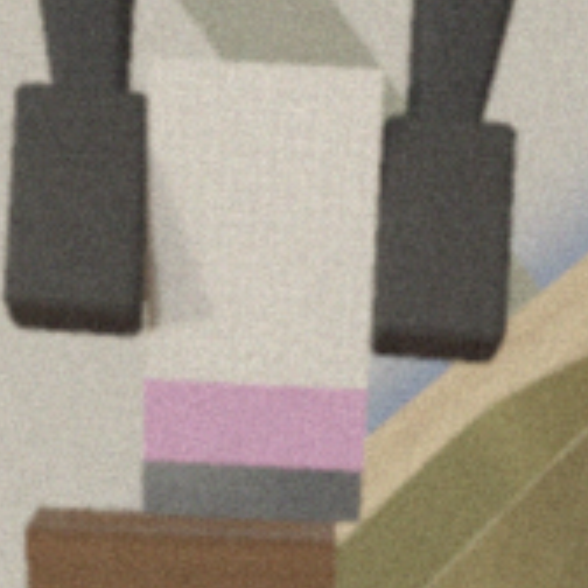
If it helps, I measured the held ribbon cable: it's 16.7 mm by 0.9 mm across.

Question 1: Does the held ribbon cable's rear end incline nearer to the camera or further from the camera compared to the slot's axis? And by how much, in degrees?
6° further
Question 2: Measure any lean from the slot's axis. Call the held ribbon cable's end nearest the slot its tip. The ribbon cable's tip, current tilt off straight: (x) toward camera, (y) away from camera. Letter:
x
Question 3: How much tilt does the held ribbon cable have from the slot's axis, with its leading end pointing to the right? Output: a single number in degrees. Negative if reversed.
-1
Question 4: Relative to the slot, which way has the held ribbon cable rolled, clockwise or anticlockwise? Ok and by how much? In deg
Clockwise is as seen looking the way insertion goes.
2° clockwise
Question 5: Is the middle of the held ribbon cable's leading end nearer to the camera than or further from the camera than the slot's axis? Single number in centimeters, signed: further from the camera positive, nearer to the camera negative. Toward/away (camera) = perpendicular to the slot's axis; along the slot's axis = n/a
0.2
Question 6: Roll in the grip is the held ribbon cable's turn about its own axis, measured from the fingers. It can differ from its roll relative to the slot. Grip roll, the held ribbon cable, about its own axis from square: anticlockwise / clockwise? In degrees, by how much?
4° clockwise
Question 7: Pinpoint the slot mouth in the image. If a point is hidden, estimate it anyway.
[184, 523]
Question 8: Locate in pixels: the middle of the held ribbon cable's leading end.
[251, 517]
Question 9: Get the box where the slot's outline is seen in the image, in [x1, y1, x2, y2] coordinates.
[69, 516, 298, 529]
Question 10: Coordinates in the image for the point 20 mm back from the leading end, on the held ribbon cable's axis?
[260, 243]
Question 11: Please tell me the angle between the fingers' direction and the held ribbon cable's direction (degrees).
19
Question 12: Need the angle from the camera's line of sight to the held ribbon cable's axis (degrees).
83
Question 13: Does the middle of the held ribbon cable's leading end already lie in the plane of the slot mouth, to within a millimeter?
yes
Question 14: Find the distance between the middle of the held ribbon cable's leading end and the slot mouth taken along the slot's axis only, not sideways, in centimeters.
0.0
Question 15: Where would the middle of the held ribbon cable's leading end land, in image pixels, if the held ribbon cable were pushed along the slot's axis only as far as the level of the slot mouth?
[251, 520]
